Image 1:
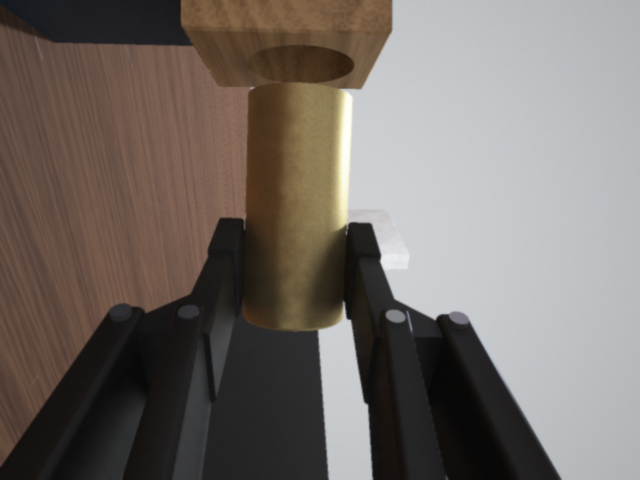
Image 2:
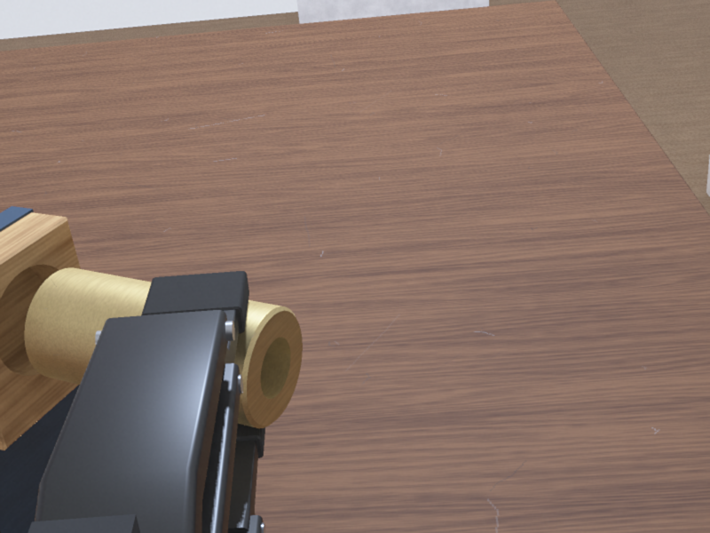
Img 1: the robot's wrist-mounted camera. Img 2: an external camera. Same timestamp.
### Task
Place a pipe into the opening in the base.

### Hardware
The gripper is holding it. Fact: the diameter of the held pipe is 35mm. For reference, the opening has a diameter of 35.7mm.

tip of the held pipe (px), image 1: [300, 98]
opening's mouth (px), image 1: [300, 66]
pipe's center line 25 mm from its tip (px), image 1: [298, 172]
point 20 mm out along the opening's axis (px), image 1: [300, 127]
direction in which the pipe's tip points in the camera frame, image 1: [0.04, -1.00, -0.08]
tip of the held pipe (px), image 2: [64, 322]
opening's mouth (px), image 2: [37, 320]
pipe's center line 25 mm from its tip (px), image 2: [129, 336]
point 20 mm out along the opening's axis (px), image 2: [86, 329]
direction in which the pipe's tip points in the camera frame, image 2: [-0.91, -0.15, 0.38]
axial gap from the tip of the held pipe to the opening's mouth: 10 mm
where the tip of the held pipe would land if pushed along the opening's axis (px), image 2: [40, 318]
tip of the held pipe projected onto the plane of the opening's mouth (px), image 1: [300, 68]
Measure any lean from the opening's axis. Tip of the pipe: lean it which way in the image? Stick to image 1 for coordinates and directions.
Left
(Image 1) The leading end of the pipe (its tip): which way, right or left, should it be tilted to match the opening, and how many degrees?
Left, 2.0°
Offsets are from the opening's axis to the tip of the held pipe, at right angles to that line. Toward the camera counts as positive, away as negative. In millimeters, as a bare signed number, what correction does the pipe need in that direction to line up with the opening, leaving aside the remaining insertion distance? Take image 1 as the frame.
1
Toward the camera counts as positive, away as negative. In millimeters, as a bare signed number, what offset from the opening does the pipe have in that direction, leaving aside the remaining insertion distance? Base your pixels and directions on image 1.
-1
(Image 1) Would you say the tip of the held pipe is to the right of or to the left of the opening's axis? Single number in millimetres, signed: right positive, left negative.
0
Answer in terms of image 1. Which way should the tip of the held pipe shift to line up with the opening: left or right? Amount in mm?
0 mm
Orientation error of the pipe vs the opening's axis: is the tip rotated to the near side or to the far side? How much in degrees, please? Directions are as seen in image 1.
0.7° to the near side
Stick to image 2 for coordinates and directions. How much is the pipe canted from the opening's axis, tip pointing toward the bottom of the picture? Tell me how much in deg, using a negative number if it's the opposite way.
-1.1
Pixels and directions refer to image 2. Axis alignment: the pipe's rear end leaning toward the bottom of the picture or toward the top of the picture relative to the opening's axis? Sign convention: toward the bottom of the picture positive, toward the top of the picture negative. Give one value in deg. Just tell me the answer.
1.1
